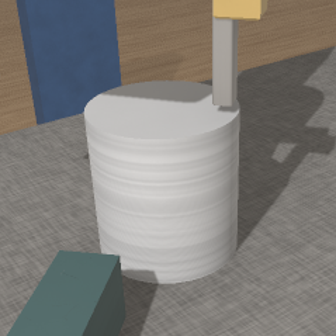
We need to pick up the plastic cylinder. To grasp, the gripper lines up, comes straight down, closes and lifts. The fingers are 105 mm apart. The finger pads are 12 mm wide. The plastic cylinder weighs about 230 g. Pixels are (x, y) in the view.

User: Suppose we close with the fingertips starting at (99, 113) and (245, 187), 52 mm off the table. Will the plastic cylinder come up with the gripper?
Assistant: Yes
